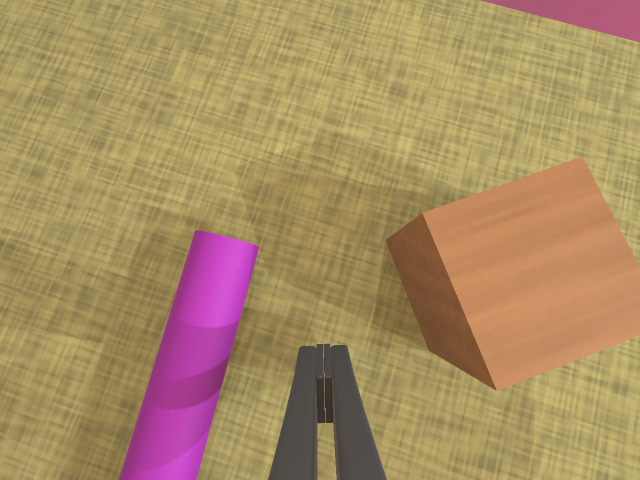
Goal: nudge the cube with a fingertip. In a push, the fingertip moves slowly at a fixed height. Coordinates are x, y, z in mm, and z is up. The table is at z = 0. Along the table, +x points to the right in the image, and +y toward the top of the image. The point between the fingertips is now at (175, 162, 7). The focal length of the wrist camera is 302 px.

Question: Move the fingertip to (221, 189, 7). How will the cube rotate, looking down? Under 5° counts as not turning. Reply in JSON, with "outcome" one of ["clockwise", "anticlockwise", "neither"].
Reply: {"outcome": "neither"}

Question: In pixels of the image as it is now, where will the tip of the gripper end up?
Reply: (440, 291)

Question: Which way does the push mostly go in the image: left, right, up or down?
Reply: right

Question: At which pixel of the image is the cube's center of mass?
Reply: (491, 271)

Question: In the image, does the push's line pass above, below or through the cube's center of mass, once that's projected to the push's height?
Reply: Through it

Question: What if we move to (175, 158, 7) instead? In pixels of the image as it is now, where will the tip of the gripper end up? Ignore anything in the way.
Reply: (323, 374)

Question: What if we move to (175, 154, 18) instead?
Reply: (323, 392)
